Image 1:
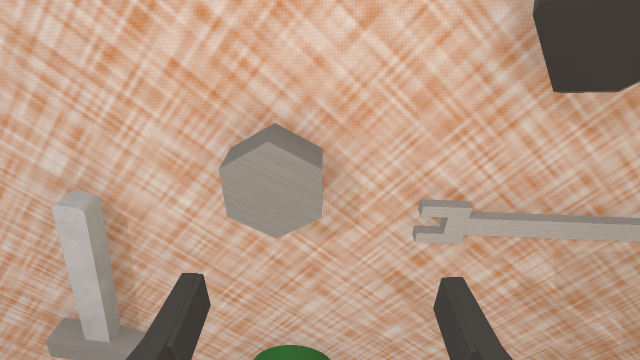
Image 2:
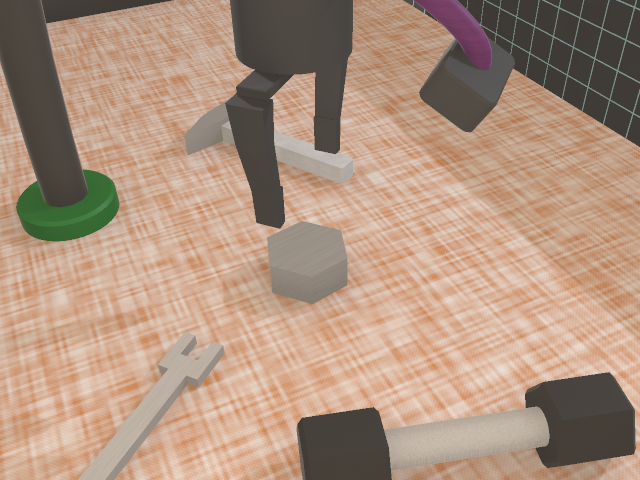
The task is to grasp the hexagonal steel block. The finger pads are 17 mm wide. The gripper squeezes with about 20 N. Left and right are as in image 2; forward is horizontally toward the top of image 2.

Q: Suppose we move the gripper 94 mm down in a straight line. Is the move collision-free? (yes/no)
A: no
